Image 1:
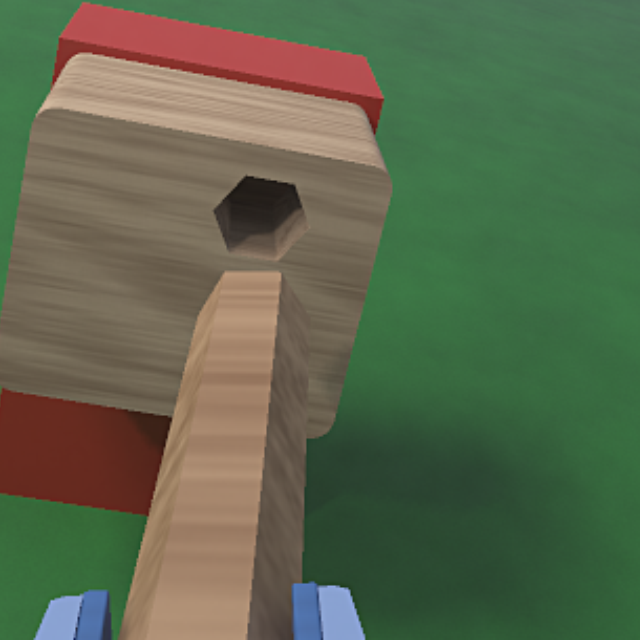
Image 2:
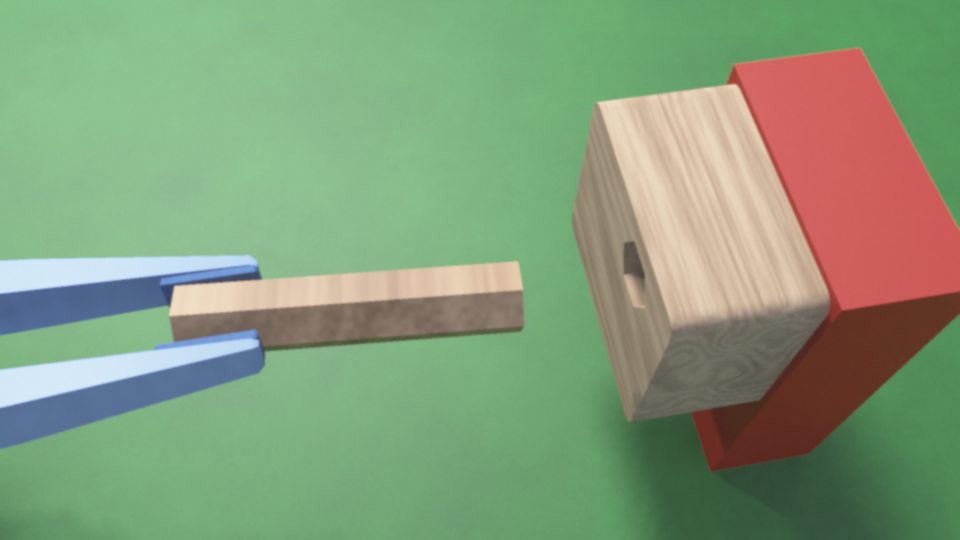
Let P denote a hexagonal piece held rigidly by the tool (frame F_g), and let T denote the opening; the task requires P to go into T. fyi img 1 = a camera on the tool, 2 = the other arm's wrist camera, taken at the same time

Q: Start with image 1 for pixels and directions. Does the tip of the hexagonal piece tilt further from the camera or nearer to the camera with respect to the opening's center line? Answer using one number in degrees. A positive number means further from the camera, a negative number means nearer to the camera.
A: +1.2
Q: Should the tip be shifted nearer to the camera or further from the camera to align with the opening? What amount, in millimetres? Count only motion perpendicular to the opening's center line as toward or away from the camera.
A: 4 mm nearer
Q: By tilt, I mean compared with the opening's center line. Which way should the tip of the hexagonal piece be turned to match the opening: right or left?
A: Left
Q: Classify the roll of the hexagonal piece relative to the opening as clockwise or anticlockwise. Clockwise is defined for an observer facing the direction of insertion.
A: anticlockwise
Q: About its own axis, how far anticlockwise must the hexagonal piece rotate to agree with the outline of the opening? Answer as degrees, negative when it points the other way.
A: -12.5
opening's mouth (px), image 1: (261, 219)
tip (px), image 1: (253, 316)
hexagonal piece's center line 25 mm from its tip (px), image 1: (239, 417)
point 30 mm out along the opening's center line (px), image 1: (266, 307)
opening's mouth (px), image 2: (633, 274)
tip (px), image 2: (519, 297)
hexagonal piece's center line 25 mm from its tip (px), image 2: (408, 305)
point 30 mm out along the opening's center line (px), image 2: (502, 294)
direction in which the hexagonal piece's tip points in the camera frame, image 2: [1.00, -0.07, 0.06]
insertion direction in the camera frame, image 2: [0.98, -0.15, 0.10]
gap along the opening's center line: 26 mm
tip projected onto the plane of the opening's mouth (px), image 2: (629, 280)
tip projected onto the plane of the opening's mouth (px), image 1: (251, 239)
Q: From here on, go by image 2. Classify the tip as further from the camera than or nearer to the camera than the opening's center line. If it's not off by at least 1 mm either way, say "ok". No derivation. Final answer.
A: further
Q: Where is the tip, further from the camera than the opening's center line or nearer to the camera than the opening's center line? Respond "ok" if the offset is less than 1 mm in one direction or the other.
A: further
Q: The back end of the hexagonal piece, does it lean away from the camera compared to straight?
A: Yes
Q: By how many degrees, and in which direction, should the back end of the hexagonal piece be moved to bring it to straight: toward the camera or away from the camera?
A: 2.4°, toward the camera
